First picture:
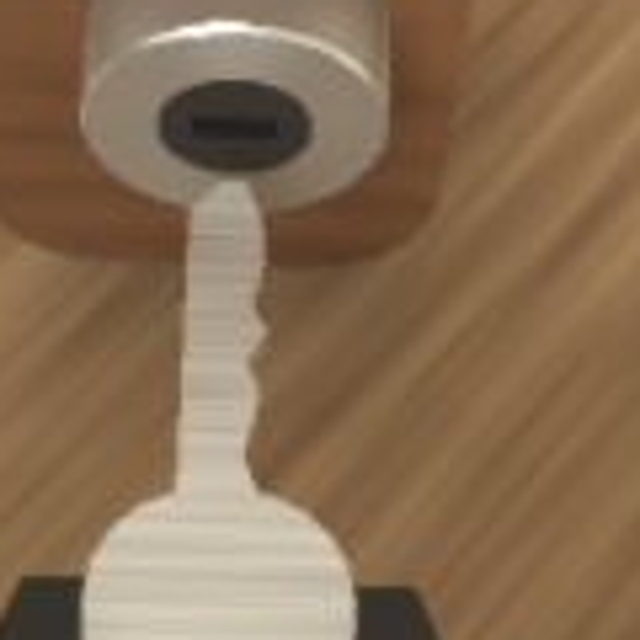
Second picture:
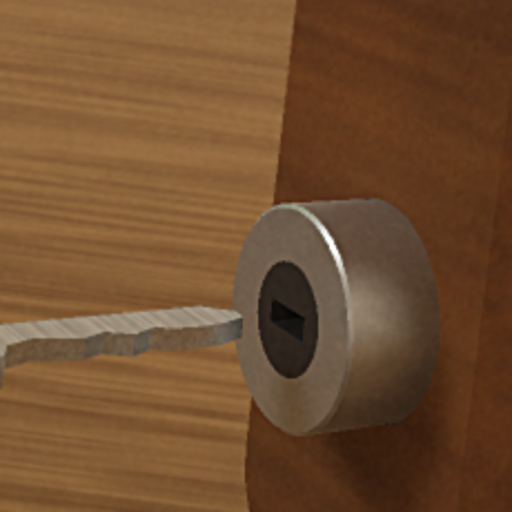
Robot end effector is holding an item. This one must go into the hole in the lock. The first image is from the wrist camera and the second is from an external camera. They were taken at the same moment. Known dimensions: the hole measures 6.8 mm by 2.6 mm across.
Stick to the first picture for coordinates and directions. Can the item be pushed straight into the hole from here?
Yes. It's lined up and straight, so slide it straight in.
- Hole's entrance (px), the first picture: (234, 127)
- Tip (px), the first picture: (232, 190)
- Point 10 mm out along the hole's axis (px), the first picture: (231, 231)
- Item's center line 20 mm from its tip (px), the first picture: (225, 414)
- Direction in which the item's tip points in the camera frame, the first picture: [0.03, -0.84, 0.55]
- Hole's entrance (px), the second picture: (287, 319)
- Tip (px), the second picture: (237, 324)
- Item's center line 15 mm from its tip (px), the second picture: (107, 337)
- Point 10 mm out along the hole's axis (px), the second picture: (205, 327)
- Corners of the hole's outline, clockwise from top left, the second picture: (273, 297), (305, 317), (302, 341), (270, 321)
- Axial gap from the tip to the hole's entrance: 6.1 mm
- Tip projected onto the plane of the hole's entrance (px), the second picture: (287, 319)
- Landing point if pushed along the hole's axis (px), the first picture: (234, 127)
